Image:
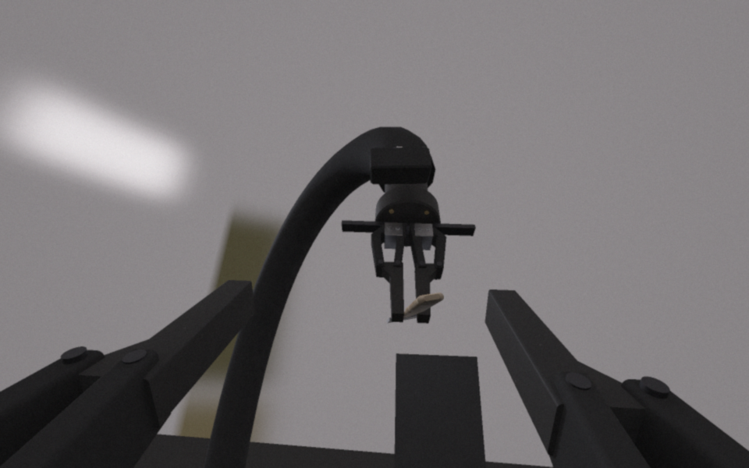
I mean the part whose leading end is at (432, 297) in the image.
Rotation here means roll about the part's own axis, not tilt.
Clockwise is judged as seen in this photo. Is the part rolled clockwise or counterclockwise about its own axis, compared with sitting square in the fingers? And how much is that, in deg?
counterclockwise, 12°

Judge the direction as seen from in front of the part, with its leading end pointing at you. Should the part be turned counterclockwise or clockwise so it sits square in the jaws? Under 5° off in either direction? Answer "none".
clockwise

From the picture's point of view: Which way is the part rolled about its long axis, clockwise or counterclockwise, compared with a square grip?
counterclockwise

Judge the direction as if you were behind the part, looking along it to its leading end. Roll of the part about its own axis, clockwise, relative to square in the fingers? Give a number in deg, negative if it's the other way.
+12
